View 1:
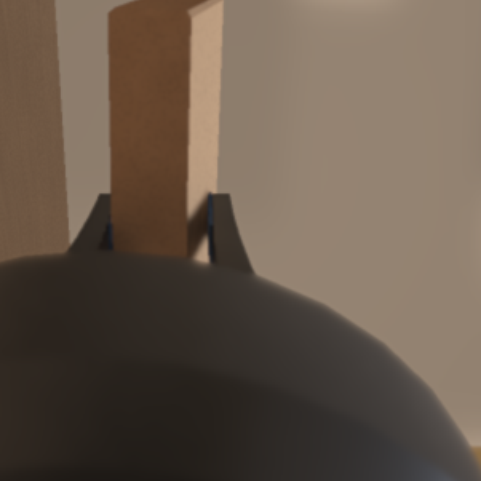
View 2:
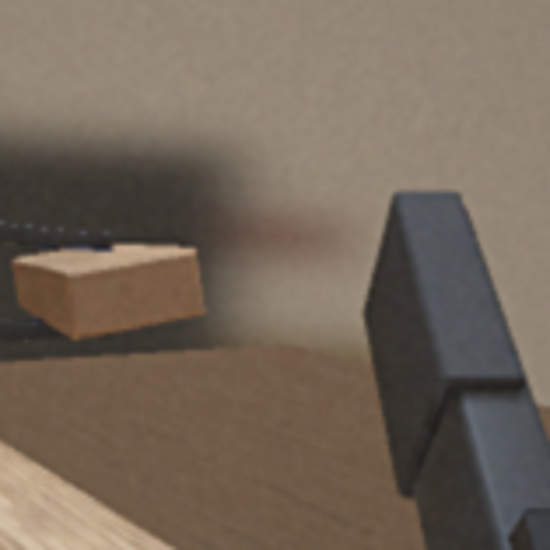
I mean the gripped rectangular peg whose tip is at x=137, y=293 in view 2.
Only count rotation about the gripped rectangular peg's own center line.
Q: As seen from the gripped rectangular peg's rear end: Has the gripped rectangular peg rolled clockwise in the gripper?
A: yes

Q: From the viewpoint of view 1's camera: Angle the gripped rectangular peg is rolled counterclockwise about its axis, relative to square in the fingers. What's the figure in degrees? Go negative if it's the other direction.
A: -12

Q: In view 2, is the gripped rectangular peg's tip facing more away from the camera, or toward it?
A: toward

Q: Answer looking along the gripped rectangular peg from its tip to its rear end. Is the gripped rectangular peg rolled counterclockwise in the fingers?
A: yes

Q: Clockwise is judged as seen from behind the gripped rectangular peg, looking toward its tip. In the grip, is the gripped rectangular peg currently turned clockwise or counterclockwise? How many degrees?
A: clockwise, 12 deg
